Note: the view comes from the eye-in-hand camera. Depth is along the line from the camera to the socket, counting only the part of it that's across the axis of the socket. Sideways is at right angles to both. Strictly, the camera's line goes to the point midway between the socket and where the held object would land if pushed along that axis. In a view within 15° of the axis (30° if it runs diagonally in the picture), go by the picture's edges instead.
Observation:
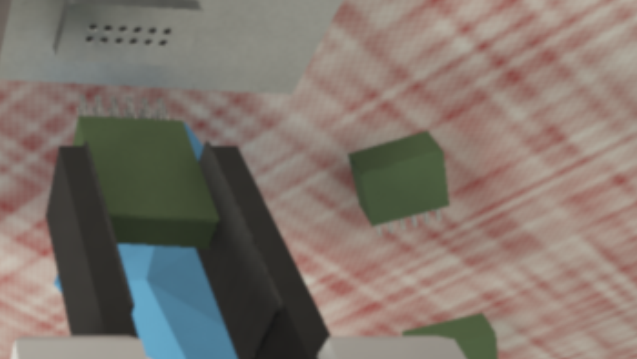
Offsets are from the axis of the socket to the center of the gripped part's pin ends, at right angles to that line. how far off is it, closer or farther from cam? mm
farther, 6.4 mm
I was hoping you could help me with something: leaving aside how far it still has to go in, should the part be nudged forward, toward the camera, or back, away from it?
forward
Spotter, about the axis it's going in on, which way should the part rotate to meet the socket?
Clockwise
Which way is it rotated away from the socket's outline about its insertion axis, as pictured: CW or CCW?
CCW
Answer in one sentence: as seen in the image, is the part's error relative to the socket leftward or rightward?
Its error is leftward.
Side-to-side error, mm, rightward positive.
-5.2 mm
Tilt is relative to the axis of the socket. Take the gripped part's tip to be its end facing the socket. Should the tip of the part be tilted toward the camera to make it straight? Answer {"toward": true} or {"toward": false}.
{"toward": true}
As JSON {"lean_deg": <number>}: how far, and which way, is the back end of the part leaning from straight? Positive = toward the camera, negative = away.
{"lean_deg": 5}
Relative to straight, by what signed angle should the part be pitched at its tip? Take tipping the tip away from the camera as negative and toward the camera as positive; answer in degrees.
+5°
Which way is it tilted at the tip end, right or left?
right
